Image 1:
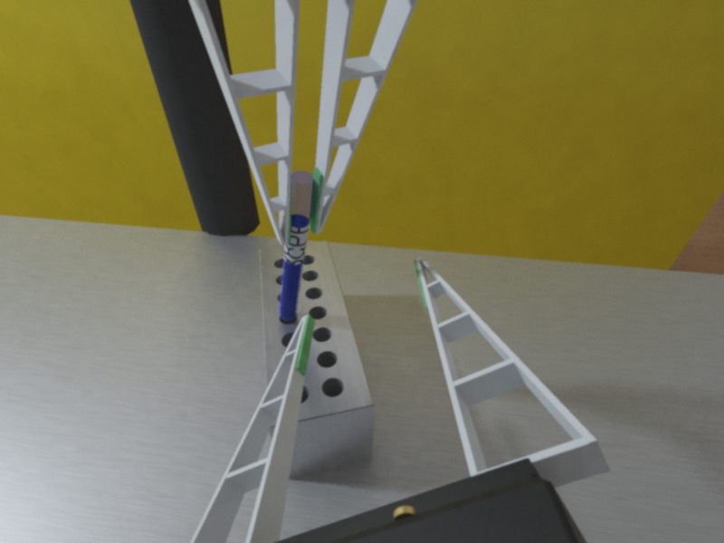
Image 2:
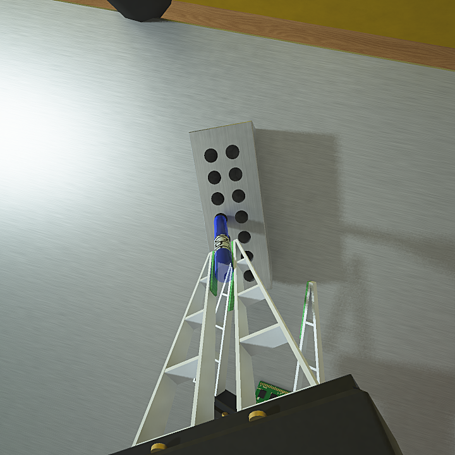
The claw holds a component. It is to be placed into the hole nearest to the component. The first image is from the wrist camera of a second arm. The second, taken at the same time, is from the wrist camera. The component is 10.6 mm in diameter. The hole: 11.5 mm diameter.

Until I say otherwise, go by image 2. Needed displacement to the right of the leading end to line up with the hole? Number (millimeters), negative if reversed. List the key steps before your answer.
Leading end at (220, 220), hole at (220, 219)
Gap along the axis ≈ 3.5 mm
Pushed straight in, it lands at (220, 219)
Its miss has a component of 0.2 px to the left
Scale that way ≈ 1.12 px/mm
Offset = 0.2 / 1.12 = 0.2 mm
So: 0.2
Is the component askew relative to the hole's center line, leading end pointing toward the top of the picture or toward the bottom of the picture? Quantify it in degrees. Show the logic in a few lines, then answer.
Leading end at (220, 220)
50 mm back along its center line: (221, 242)
If it were straight, that would be at (208, 235)
The difference has a component of 6.8 px toward the bottom of the picture
At about 1.38 px/mm, that's 6.8 / 1.38 = 4.9 mm
Its tail end leans asin(4.9 / 50) = 6° that way, so its leading end points toward the top of the picture
So: Up, 6°
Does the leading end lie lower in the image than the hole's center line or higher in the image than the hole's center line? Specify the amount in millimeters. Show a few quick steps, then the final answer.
Leading end at (220, 220), hole at (220, 219)
Gap along the axis ≈ 3.5 mm
Pushed straight in, it lands at (220, 219)
Its miss has a component of 0.4 px toward the bottom of the picture
Scale that way ≈ 1.12 px/mm
Offset = 0.4 / 1.12 = 0.4 mm
So: Lower, 0.4 mm
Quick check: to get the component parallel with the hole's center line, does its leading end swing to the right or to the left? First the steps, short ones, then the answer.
Leading end at (220, 220)
50 mm back along its center line: (221, 242)
If it were straight, that would be at (208, 235)
The difference has a component of 13.6 px to the right
At about 1.41 px/mm, that's 13.6 / 1.41 = 9.6 mm
Its tail end leans asin(9.6 / 50) = 11° that way, so its leading end points to the left
So: Right
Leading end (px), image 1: (287, 314)
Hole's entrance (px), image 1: (288, 317)
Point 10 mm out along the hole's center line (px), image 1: (286, 306)
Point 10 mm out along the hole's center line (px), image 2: (219, 221)
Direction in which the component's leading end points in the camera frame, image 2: [-0.04, -0.34, 0.94]
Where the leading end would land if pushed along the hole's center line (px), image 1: (288, 318)
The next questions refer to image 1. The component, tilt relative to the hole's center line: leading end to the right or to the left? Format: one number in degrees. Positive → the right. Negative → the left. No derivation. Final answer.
-10
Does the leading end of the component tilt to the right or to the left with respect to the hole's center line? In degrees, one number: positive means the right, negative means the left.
-10
